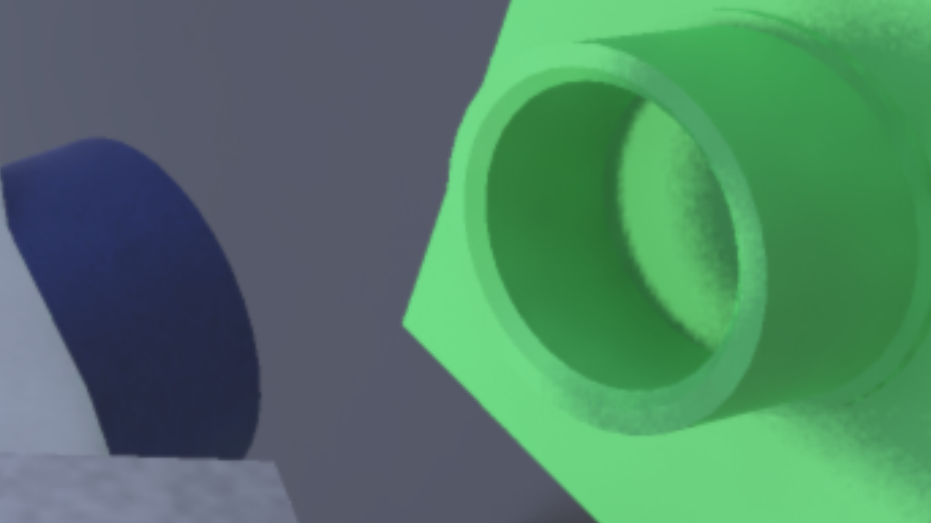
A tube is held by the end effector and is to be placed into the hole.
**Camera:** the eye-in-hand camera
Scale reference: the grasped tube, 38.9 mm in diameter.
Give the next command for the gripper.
Tilt the tube's rear end 10° toward the top of the picture and 2° away from the viewer, pivoting on its leading end. Shift the tube 1 mm toward the bottom of the picture and 1 mm away from the viewer. Then push it straight in.
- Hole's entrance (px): (587, 236)
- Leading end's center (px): (139, 307)
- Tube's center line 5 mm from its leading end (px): (102, 322)
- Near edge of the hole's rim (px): (717, 213)
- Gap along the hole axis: 65 mm
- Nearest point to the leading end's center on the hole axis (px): (138, 317)
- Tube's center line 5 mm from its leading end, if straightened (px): (99, 314)
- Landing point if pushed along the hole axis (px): (588, 227)
